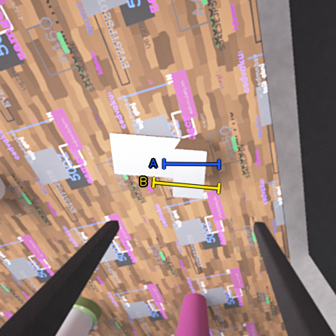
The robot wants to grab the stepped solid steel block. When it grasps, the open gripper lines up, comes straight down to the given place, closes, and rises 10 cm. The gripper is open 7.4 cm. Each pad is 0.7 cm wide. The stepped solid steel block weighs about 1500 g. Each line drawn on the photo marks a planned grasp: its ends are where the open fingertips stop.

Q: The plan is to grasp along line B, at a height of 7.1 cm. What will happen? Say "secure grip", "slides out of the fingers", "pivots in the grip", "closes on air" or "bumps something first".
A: closes on air
